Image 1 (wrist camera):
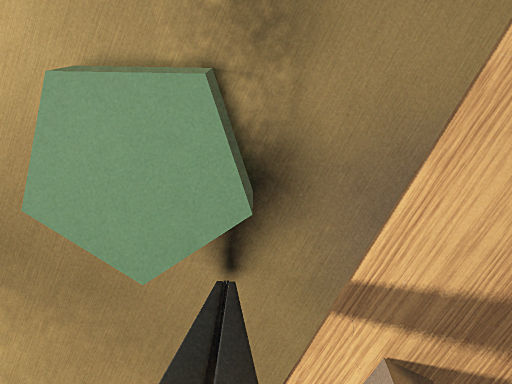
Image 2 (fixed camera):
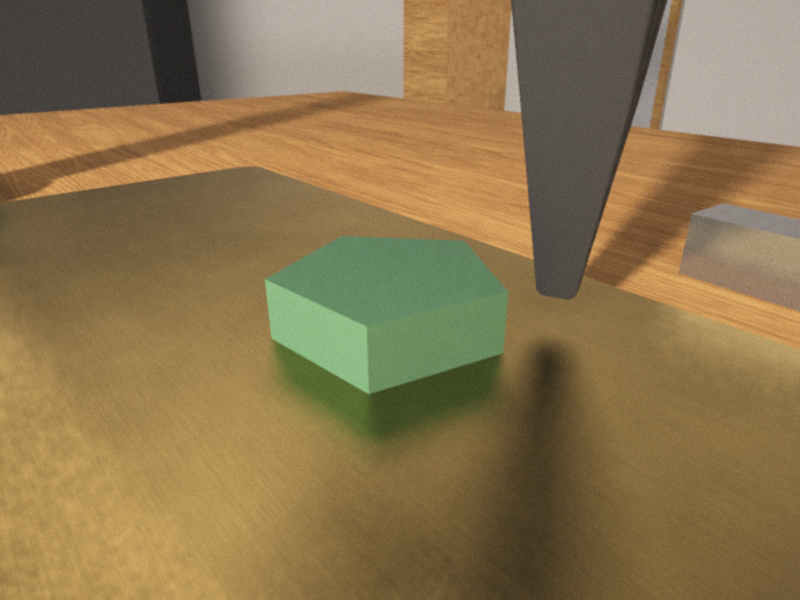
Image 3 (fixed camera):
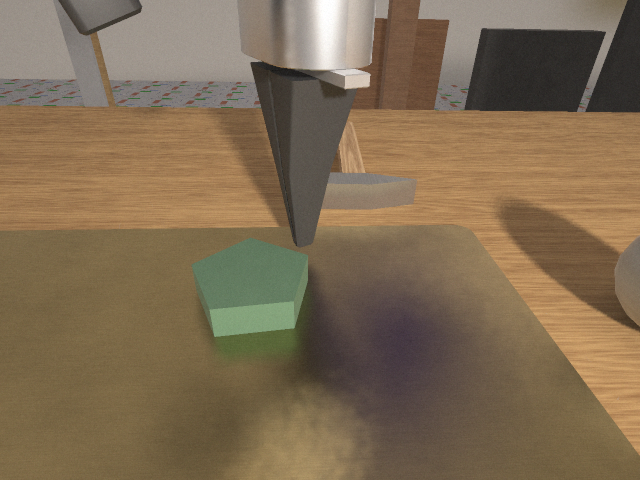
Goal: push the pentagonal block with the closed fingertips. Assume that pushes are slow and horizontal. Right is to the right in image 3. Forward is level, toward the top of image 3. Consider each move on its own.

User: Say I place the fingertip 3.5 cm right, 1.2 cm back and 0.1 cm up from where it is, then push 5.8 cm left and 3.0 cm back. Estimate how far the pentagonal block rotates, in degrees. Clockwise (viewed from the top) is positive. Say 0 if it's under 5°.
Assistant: 0

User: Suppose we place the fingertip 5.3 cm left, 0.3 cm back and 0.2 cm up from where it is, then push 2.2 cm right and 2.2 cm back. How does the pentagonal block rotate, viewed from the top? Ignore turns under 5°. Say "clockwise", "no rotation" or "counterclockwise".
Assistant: clockwise

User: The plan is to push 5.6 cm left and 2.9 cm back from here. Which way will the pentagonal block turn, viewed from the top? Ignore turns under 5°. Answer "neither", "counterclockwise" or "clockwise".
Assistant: counterclockwise
